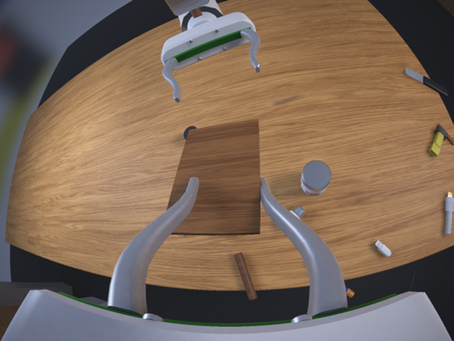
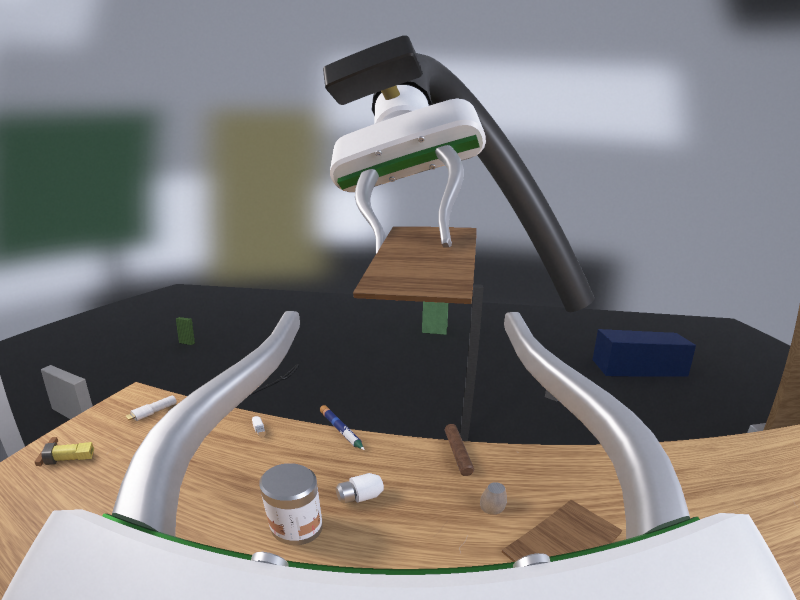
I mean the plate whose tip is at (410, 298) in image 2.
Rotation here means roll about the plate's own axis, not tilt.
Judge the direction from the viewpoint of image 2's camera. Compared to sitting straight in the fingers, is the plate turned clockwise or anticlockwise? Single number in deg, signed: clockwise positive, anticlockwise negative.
+15

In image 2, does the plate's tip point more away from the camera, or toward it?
toward

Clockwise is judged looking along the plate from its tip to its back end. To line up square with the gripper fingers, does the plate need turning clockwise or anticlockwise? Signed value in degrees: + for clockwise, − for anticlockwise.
-15

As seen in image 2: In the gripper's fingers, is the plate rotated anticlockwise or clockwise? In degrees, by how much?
15 degrees clockwise

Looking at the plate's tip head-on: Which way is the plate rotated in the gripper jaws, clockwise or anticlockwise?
clockwise
